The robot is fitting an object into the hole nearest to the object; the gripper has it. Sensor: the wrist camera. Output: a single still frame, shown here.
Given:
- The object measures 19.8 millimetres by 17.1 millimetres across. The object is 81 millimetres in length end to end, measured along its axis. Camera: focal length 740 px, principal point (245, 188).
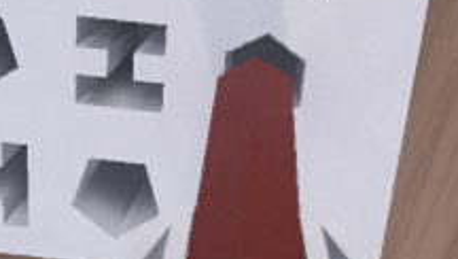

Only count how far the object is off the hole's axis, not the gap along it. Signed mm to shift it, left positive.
-1.8 mm

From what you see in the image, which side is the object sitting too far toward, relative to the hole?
The left

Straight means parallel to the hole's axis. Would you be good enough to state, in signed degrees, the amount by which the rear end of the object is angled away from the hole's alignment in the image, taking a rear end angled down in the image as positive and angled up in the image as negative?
+8°

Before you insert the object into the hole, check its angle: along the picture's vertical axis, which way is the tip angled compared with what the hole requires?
Up

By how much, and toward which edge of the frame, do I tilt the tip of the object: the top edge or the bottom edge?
8° toward the bottom edge

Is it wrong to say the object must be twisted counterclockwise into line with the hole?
Yes

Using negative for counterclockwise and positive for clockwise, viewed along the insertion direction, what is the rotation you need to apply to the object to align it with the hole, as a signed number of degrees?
+5°

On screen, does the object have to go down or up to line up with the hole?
Up
